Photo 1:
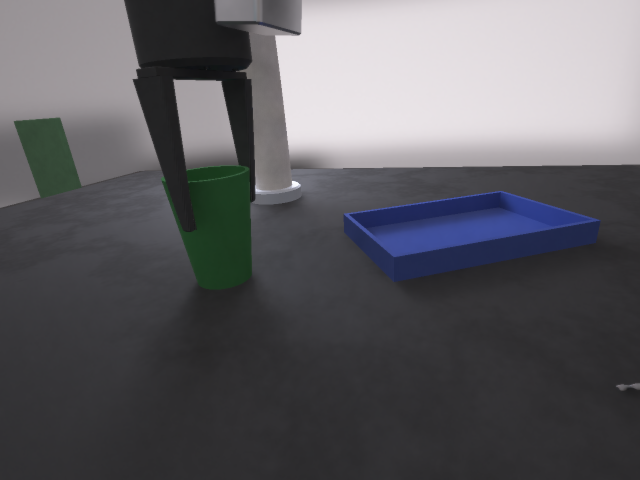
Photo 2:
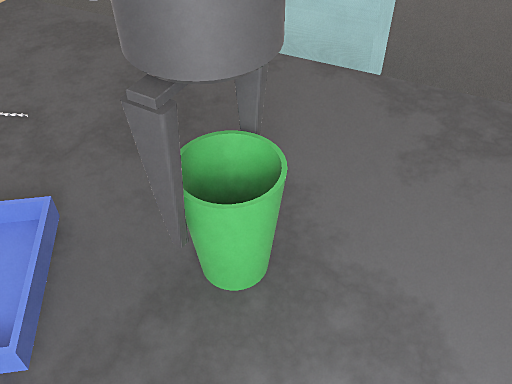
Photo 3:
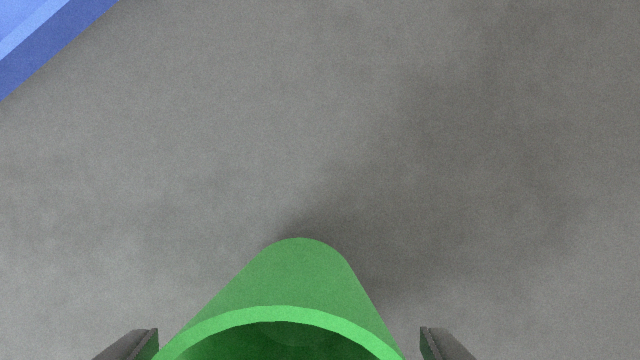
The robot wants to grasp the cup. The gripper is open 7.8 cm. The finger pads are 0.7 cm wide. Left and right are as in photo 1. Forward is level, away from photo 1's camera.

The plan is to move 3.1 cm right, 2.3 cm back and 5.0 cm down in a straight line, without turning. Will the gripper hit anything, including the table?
No.
